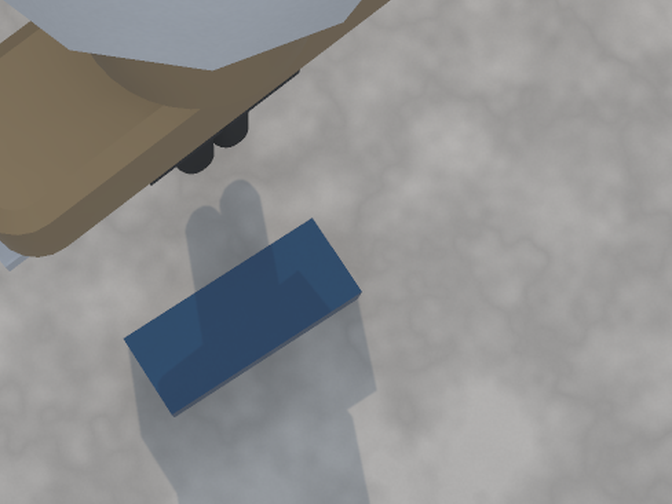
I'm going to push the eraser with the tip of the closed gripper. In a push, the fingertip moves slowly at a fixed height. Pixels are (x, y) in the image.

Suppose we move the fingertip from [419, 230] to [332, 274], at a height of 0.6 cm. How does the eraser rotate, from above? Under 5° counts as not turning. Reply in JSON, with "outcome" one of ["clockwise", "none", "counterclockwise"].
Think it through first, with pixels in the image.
In the image, it goes mostly left.
The center of mass is at [242, 318].
The push's line passes through the center of mass.
Pushing left, through the center of mass, slides it with almost no turn.
Answer: {"outcome": "none"}
